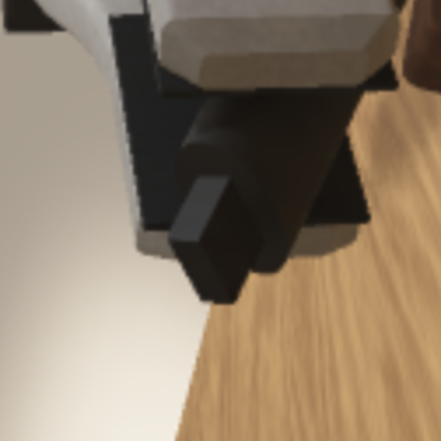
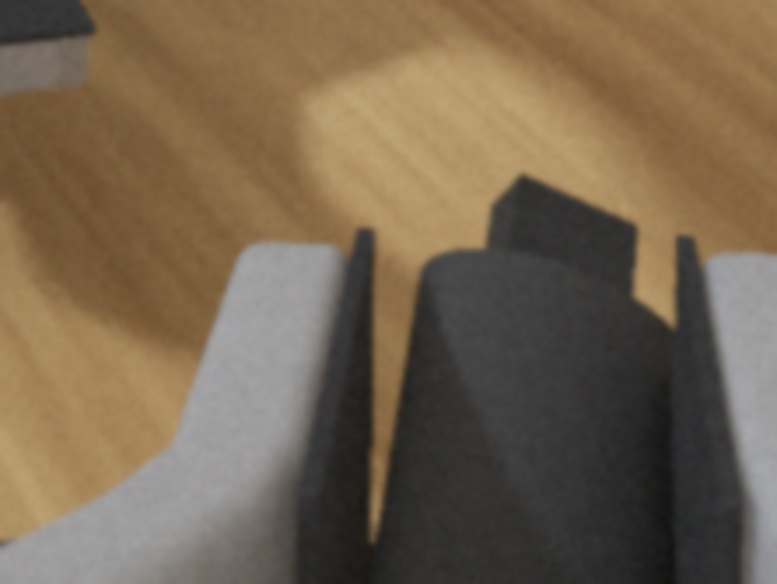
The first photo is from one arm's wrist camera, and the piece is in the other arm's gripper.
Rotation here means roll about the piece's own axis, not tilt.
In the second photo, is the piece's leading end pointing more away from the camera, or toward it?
Away

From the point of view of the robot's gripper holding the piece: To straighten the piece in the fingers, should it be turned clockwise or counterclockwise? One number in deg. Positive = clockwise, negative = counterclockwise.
-29

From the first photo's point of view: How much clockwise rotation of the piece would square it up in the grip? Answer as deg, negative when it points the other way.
29

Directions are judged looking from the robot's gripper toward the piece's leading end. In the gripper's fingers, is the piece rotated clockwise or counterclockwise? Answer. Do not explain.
Clockwise
